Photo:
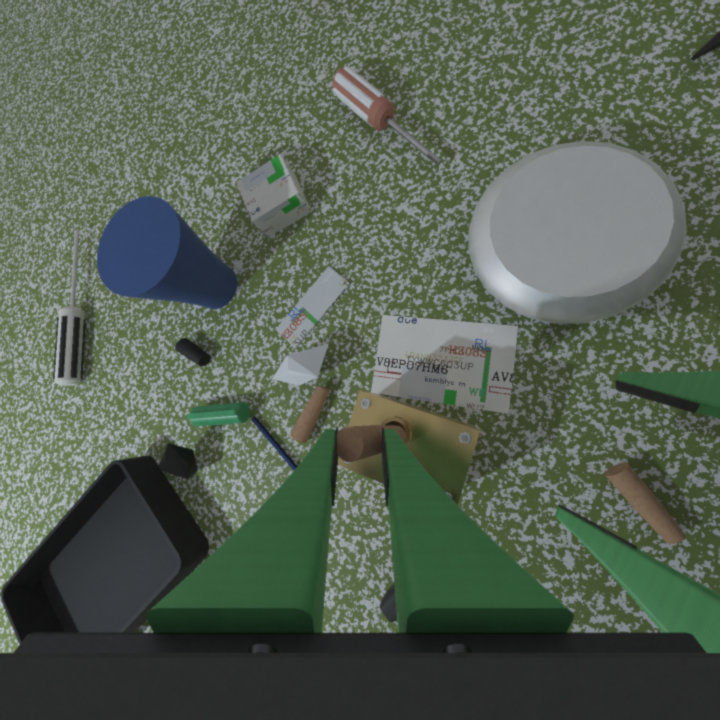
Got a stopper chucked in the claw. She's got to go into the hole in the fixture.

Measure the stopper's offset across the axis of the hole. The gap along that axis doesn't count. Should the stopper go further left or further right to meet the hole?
left

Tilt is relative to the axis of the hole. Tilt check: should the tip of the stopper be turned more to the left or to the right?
left
